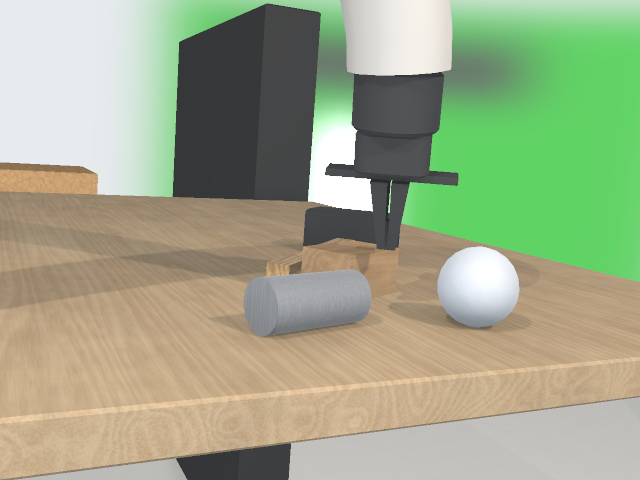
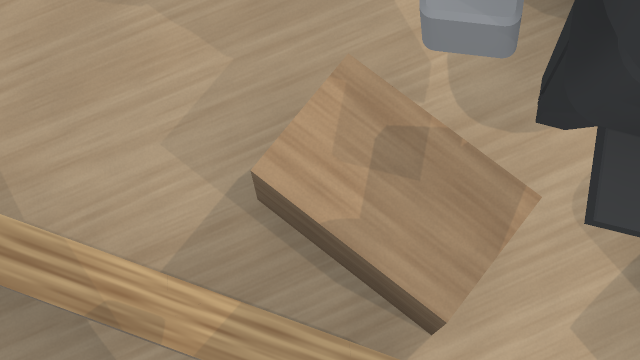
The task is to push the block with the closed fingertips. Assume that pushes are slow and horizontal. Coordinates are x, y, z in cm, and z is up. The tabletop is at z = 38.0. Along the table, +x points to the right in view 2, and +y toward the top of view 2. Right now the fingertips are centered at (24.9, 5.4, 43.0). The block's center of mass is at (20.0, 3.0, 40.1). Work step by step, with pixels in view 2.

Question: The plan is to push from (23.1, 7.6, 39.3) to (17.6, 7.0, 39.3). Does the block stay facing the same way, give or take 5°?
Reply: Center of mass: (391, 198)
Path: (475, 79) to (321, 93)
Looking along the push, its line passes 4.2 cm right of the center of mass.
Pushing on the right turns it counterclockwise.
Answer: No.
